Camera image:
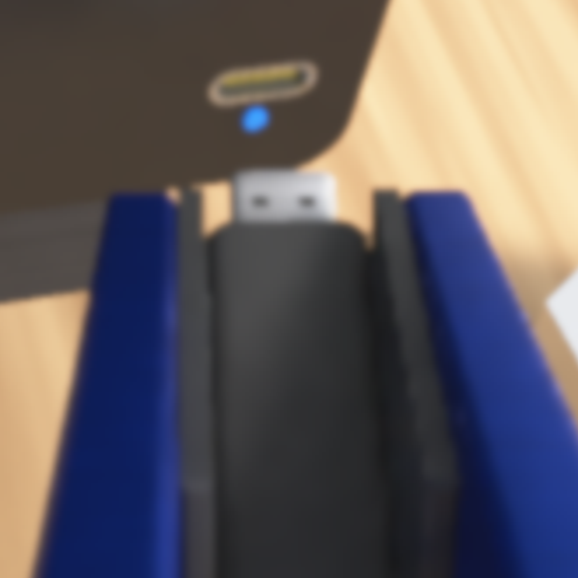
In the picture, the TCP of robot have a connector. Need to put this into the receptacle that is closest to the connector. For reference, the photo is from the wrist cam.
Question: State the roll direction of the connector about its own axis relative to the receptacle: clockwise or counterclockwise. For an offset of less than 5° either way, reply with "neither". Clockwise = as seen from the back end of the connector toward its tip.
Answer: Counterclockwise
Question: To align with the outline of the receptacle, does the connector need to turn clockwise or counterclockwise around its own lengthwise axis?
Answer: Clockwise
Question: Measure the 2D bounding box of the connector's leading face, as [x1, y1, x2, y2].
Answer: [229, 169, 333, 191]
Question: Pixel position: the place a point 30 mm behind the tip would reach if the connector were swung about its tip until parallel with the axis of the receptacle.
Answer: x=429, y=493
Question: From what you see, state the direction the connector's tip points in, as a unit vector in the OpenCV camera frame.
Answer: [-0.01, -0.74, 0.67]
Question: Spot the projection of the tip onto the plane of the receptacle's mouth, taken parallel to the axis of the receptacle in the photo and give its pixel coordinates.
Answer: x=231, y=74
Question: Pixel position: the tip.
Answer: x=281, y=180
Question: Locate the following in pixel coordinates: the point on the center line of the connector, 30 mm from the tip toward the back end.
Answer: x=299, y=502
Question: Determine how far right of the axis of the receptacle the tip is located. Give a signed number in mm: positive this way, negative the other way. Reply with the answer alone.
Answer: -2
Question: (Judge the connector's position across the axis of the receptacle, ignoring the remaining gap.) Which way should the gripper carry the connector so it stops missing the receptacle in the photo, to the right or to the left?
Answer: It should carry it to the right.
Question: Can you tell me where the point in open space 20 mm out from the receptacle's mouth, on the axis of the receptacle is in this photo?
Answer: x=351, y=264
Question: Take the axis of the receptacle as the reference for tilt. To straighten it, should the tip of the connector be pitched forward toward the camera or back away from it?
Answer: The tip should be pitched forward toward the camera.
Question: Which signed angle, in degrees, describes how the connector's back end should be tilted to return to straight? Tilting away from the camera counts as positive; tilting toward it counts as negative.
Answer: +9°
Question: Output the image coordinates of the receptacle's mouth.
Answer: x=263, y=83
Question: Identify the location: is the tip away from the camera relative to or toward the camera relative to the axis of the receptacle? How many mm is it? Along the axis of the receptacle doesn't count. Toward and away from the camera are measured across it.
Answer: Toward, 3 mm
